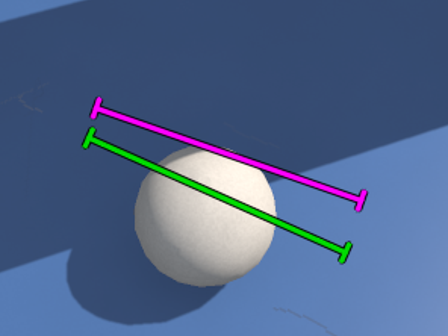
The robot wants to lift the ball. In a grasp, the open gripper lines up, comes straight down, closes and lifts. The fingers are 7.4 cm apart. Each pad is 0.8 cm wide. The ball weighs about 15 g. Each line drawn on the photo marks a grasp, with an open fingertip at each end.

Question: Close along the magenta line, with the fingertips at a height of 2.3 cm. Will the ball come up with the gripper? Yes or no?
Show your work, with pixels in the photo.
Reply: Open fingertips: (96, 108) and (361, 200)
Way in: clear.
The fingers overlap it by 0.8 cm from their tips.
They only catch its edge, so the first finger pushes it aside.
Answer: No
